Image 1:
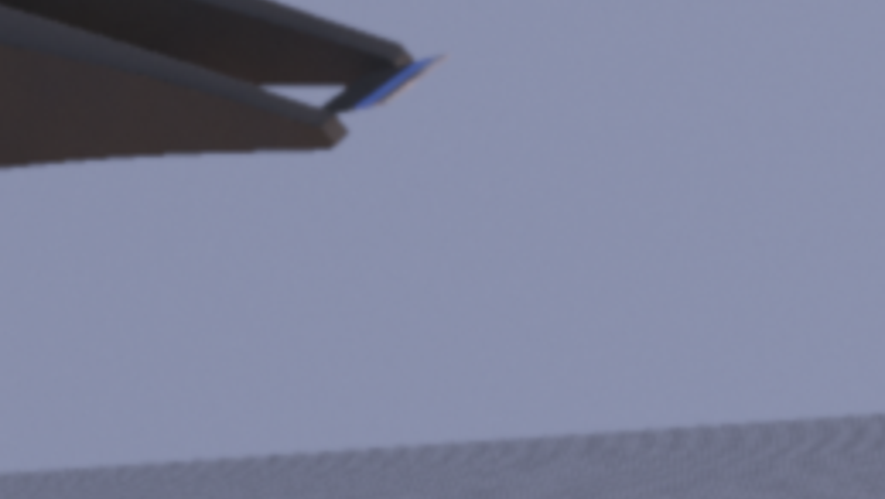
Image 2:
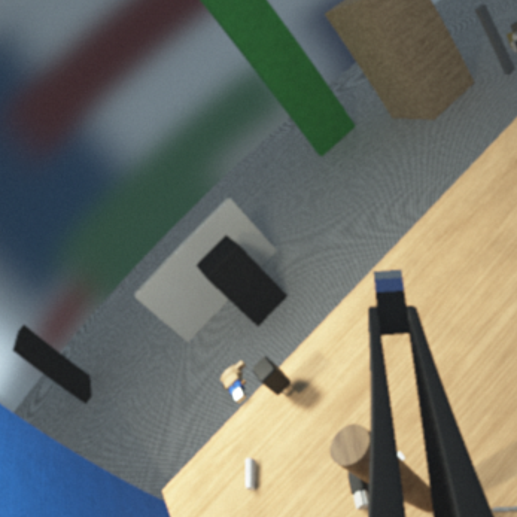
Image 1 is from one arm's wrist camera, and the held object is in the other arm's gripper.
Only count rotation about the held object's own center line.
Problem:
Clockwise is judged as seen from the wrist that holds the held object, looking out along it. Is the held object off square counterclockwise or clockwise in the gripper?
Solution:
counterclockwise

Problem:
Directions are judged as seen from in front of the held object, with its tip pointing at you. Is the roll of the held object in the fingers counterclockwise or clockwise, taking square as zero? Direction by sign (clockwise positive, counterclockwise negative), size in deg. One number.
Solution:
5

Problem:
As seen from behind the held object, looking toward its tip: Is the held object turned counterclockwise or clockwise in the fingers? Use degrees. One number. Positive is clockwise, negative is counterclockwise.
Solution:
-5

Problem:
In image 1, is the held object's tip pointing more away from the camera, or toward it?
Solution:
toward
